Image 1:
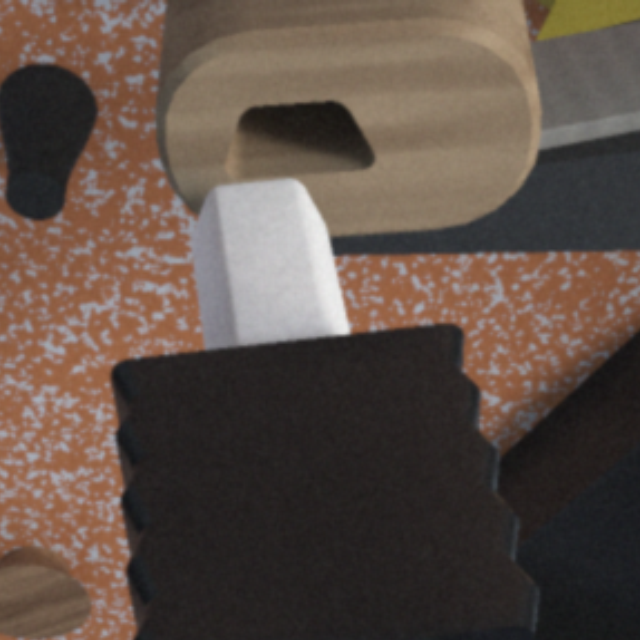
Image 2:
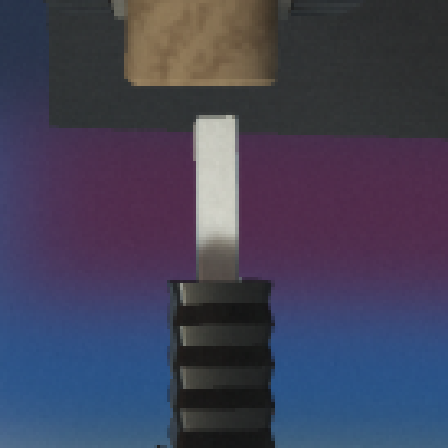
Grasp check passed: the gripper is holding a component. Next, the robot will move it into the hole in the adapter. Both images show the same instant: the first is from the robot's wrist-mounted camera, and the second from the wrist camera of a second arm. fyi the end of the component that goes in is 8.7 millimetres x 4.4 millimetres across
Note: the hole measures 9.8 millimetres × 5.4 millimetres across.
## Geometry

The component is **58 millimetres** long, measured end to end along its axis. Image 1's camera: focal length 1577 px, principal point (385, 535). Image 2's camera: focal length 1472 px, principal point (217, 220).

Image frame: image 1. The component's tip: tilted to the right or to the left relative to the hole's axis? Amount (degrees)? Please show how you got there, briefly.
Tip at (256, 209)
30 mm back along its center line: (322, 575)
If it were straight, that would be at (246, 576)
The difference has a component of 76.2 px to the right
At about 19.65 px/mm, that's 76.2 / 19.65 = 3.9 mm
Its back end leans asin(3.9 / 30) = 7° that way, so its tip points to the left
So: 7 degrees left
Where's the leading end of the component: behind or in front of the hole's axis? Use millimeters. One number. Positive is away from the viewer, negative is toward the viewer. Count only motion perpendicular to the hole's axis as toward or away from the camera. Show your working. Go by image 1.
Image 1: tip at (256, 209), hole at (297, 139)
Image 2: tip at (215, 119), hole at (196, 83)
Let g be the gap along the axis, d the offset away from image 1's camera, and s the offset to the right in image 1
s ≈ -2.6 mm
In image 1 it looks 4.3 mm out along the axis: 0.58 g + 0.82 d + 0.02 s = 4.3
In image 2 it looks 4.0 mm out along the axis: 1.0 g + 0.02 s = 4.0
Solving: g = 4.1 mm, d = 2.4 mm
So: 2.4
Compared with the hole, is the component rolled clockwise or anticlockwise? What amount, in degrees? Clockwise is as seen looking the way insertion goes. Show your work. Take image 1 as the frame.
Across its tip, its midline runs from (188, 216) to (322, 202)
Matched to the hole, that would run from (189, 219) to (322, 199)
So it's rolled about 3° clockwise
So: 3 degrees clockwise
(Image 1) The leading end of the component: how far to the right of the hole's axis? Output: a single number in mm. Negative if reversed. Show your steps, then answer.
Tip at (256, 209), hole at (297, 139)
Gap along the axis ≈ 4.0 mm
Pushed straight in, it lands at (257, 170)
Its miss has a component of 40.0 px to the left
Scale that way ≈ 15.58 px/mm
Offset = 40.0 / 15.58 = 2.6 mm
So: -2.6
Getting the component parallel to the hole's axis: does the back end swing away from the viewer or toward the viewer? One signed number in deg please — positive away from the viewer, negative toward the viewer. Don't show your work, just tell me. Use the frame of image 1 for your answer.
0
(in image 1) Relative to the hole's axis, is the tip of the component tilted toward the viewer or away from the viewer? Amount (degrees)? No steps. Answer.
0 degrees
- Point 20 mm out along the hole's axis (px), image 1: (297, 353)
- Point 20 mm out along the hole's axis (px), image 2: (195, 262)
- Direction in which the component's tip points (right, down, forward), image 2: [-0.01, -1.00, 0.02]
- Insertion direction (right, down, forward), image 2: [0.01, -0.99, -0.11]
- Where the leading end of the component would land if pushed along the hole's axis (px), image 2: (215, 83)
